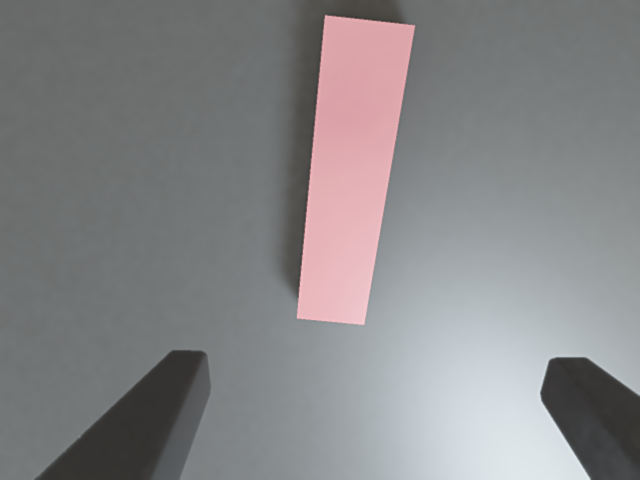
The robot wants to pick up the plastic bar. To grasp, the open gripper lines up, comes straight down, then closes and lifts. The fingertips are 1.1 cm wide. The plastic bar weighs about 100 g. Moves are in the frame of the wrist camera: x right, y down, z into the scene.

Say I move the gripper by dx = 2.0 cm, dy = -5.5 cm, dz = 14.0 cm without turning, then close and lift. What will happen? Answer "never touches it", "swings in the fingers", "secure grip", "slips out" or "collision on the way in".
collision on the way in

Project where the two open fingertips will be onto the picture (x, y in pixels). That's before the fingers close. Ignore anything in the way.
[316, 185] and [439, 186]

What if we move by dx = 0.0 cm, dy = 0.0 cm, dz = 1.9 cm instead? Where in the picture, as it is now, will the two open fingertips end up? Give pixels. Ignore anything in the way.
[230, 346] and [501, 351]

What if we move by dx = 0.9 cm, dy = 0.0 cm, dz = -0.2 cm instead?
[253, 371] and [596, 378]
